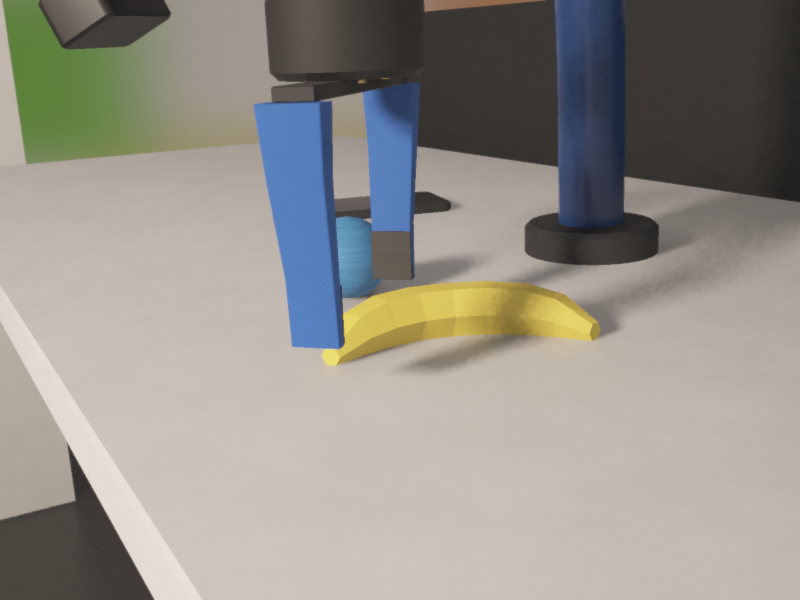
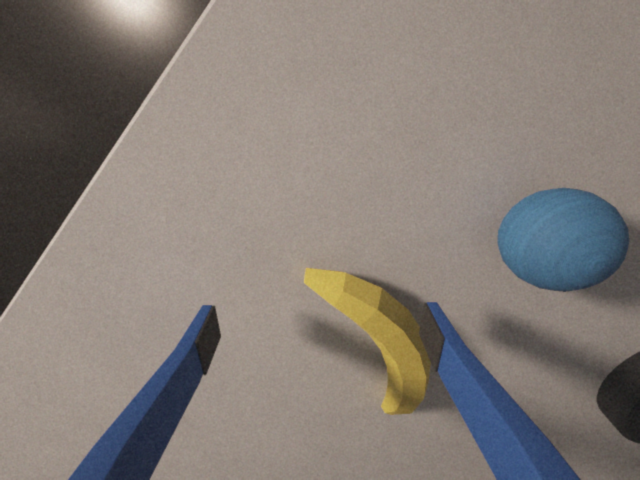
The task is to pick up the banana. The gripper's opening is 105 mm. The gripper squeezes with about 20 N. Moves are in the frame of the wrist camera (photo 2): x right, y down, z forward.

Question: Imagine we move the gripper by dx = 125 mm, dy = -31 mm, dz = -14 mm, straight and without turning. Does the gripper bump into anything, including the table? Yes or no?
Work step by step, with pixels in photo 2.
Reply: Path of the gripper's tip: (319, 319) to (585, 262)
Height above the table: 26 mm to 26 mm
After 45 mm, a finger hits the ball at (529, 282).
Answer: Yes
